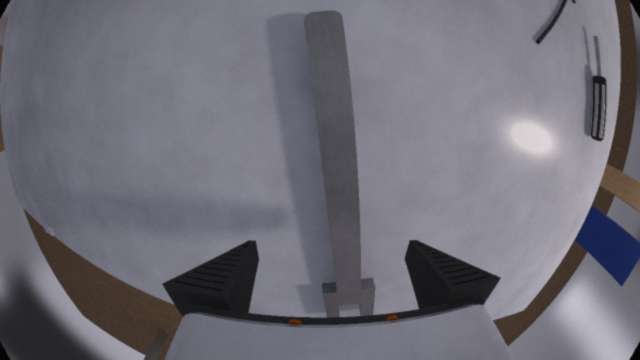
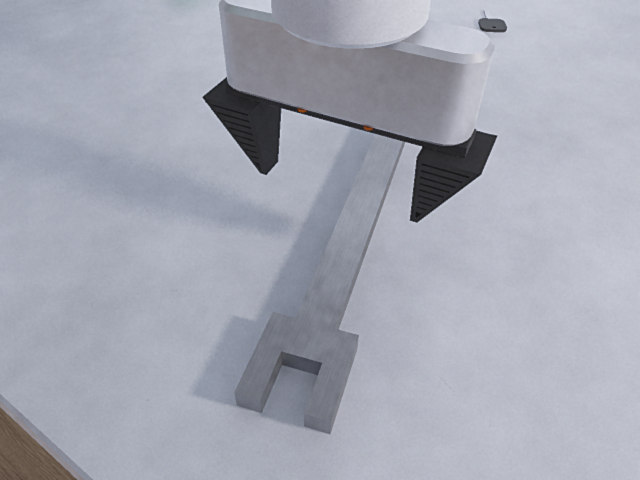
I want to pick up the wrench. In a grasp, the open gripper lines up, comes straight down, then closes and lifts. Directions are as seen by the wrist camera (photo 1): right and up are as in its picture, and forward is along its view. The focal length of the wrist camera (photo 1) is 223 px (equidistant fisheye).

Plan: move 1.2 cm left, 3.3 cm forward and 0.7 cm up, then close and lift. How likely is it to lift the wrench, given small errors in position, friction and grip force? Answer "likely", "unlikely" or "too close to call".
likely
